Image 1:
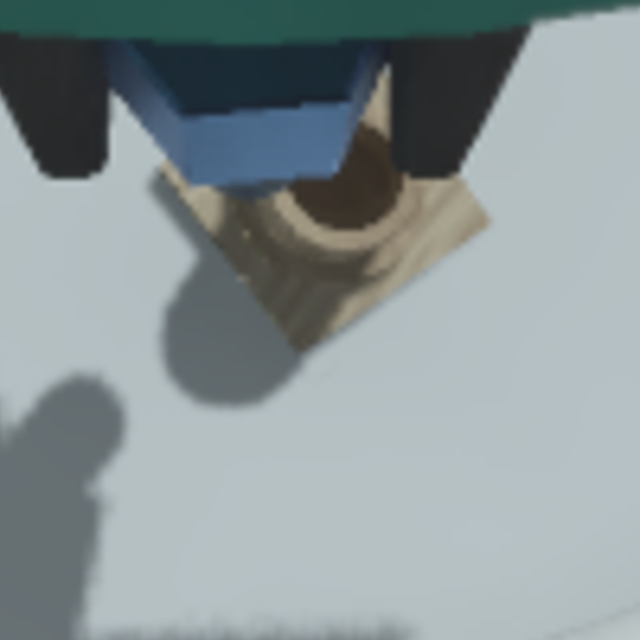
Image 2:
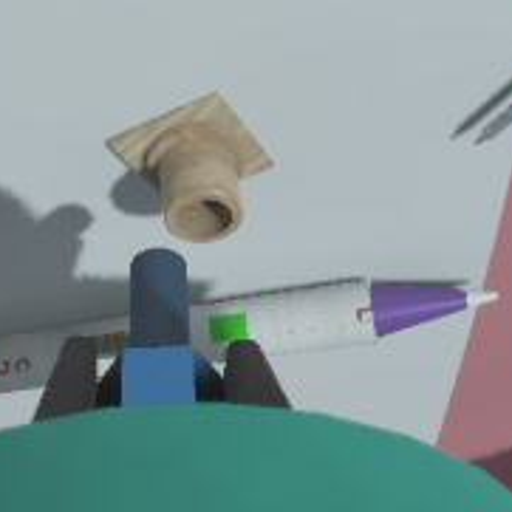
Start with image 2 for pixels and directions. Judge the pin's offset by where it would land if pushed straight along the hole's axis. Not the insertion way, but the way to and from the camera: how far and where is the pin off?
2.3 mm too close to the camera
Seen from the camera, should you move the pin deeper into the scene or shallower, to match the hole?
Deeper
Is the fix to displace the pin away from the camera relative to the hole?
Yes
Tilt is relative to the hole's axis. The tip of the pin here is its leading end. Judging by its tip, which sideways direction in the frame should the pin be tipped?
Left
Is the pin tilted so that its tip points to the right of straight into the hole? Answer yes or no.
yes
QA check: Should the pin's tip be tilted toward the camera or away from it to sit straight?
The tip should be tilted 7° toward the camera.
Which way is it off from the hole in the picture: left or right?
Left
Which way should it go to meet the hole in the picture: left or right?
Right
